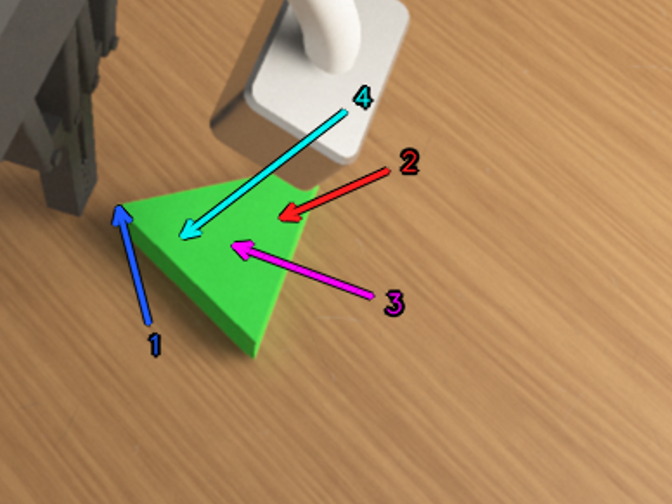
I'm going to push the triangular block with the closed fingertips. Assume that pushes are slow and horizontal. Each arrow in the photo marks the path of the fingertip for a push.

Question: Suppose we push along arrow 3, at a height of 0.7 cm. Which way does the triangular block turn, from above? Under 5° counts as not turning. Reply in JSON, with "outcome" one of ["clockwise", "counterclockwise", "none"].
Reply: {"outcome": "none"}
